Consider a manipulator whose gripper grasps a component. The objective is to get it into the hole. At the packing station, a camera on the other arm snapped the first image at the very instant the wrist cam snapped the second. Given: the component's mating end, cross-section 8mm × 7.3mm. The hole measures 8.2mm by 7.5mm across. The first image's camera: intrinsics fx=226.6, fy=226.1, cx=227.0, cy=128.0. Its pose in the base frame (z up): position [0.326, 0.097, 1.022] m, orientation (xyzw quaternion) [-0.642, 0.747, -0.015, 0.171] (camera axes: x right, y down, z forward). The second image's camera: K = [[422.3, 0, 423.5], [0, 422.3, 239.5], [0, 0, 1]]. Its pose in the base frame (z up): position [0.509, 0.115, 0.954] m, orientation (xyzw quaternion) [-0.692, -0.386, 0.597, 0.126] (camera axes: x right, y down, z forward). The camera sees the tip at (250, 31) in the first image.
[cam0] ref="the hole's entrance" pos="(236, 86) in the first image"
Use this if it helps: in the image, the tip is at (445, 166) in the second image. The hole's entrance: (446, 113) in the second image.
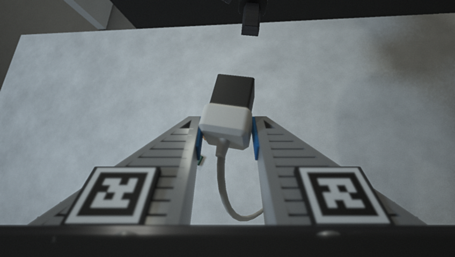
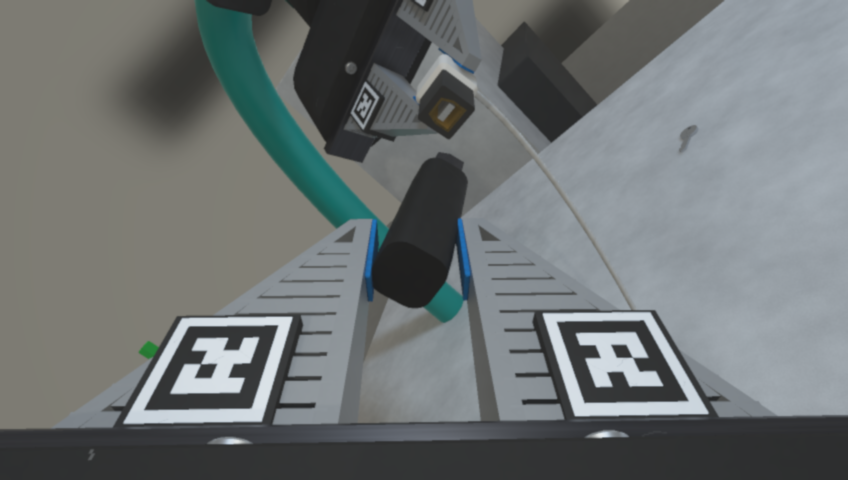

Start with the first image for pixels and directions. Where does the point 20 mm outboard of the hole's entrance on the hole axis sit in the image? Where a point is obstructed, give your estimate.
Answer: (245, 49)
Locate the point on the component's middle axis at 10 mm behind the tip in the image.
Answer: (251, 12)
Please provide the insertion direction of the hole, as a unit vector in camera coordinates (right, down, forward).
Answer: [-0.21, 0.89, -0.40]
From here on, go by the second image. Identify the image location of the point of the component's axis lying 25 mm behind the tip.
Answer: (430, 208)
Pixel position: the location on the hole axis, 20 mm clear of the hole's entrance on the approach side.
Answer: (445, 145)
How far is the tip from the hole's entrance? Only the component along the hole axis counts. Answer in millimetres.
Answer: 31 mm
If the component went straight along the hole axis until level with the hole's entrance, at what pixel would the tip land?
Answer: (446, 113)
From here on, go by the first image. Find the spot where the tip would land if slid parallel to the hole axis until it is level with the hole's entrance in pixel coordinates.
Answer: (237, 86)
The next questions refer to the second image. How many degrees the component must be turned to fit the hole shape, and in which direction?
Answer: 8° clockwise
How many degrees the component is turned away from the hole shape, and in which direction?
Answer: 8° counterclockwise
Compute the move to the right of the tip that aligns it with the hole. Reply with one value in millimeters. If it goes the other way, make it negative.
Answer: 0
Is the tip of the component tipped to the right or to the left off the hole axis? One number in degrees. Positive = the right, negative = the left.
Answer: 7
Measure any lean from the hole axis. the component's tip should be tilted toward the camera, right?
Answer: yes
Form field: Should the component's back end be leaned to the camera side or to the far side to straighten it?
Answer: The back end should be leaned 11° to the far side.
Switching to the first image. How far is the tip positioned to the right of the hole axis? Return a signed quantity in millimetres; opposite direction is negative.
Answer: 0
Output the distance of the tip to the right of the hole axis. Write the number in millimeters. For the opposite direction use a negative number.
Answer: 0
